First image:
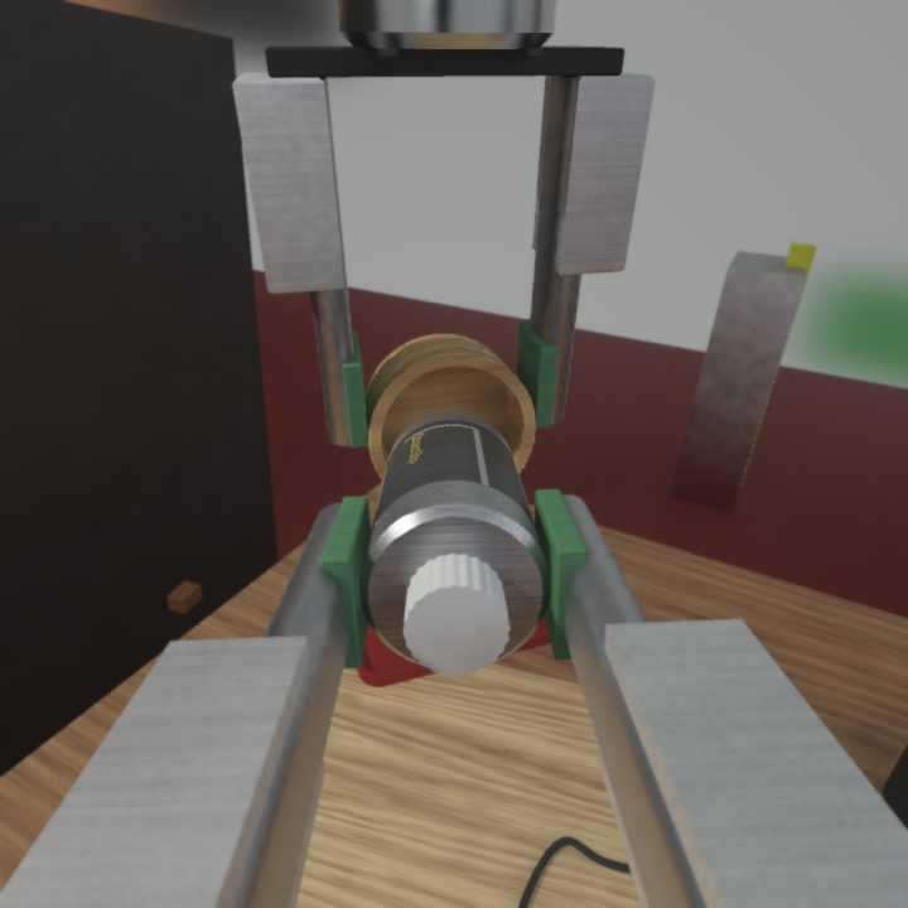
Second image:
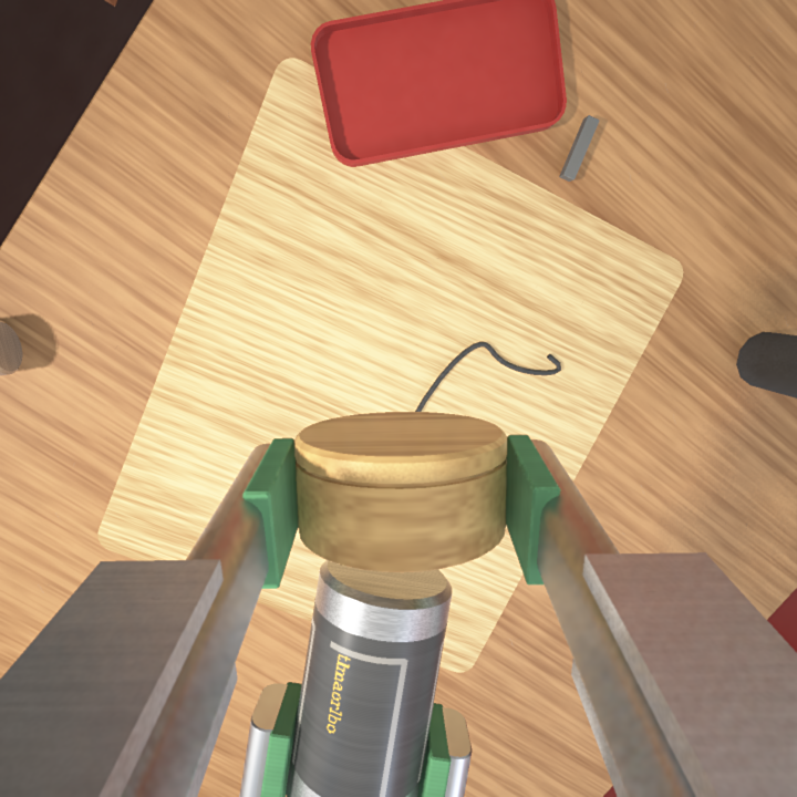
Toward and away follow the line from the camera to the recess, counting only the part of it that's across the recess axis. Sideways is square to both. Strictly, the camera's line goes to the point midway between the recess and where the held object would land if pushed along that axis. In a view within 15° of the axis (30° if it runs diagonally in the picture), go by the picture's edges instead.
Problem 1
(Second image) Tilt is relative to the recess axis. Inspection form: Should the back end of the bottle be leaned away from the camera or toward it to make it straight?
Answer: The back end should be leaned 5.4° away from the camera.
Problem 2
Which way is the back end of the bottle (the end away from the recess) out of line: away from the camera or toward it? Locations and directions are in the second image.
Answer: Toward it
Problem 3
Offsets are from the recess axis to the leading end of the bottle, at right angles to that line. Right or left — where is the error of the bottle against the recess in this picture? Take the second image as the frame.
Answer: Left
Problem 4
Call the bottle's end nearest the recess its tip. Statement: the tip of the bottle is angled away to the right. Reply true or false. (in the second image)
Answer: true
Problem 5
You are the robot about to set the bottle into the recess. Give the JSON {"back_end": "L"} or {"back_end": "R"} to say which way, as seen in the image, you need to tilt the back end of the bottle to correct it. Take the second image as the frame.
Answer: {"back_end": "R"}
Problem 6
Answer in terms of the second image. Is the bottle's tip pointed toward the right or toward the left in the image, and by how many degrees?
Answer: Toward the right, 10.1°
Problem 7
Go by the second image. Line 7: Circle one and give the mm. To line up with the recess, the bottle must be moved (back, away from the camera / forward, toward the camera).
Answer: Forward, toward the camera, 4 mm
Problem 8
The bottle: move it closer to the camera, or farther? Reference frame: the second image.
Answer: Closer
